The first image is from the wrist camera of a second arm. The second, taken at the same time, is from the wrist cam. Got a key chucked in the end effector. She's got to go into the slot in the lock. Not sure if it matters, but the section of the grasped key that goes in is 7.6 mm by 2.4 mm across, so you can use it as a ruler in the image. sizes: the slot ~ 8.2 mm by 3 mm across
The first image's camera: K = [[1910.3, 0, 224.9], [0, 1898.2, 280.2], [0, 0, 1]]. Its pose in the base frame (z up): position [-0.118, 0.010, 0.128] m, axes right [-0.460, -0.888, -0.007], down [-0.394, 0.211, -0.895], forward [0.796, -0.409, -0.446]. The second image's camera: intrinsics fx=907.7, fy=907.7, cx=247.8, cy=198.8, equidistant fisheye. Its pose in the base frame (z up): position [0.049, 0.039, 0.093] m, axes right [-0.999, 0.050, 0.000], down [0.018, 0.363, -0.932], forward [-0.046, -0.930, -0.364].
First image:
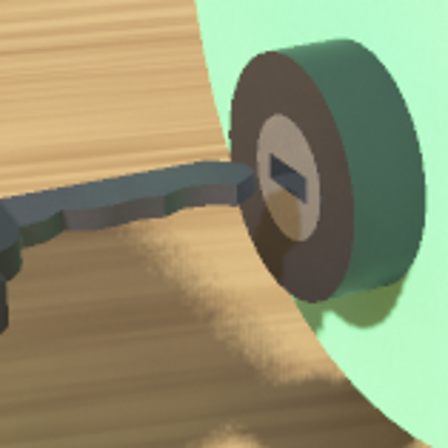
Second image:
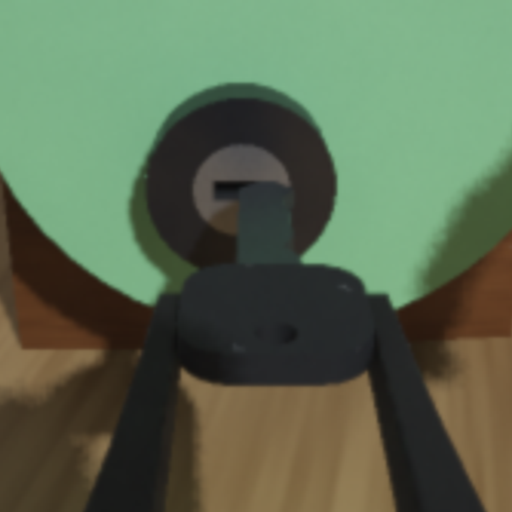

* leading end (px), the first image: (250, 178)
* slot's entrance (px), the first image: (288, 178)
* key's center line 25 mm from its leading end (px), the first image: (17, 223)
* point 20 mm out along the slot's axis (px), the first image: (115, 215)
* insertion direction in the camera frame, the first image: [0.89, -0.21, 0.41]
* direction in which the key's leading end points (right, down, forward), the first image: [0.91, -0.19, 0.37]
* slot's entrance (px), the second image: (241, 190)
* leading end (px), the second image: (267, 189)
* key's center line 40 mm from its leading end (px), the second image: (276, 343)
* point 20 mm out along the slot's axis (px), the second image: (248, 249)
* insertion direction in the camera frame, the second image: [-0.05, -0.36, 0.93]
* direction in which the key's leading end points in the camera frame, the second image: [0.00, -0.37, 0.93]
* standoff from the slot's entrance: 6.2 mm
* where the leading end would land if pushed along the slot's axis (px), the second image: (264, 173)
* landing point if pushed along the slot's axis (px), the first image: (303, 167)
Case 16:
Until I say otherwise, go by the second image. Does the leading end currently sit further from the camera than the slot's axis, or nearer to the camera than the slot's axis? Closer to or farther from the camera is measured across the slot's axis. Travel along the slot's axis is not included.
nearer
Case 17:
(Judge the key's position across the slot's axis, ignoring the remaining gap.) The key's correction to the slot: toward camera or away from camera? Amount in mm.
Away from camera, 2.0 mm.
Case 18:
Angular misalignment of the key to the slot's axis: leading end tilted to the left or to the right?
right
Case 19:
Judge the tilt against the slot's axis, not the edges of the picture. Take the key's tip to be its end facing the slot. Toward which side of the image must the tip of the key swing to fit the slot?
Left
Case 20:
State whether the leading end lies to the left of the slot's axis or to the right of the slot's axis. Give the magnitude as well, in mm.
right, 3.5 mm
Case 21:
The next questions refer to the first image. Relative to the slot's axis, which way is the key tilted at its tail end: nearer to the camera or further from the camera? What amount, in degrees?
further, 3°
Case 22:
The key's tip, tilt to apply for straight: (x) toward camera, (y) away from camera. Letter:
y
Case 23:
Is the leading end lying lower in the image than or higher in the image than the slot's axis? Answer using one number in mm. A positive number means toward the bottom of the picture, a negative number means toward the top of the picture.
-0.8
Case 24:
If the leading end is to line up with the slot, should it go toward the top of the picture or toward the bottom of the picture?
down
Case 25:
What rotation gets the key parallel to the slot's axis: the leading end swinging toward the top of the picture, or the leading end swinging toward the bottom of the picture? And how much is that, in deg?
up, 1°
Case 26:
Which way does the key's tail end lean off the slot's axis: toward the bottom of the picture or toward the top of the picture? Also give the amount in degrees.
up, 1°
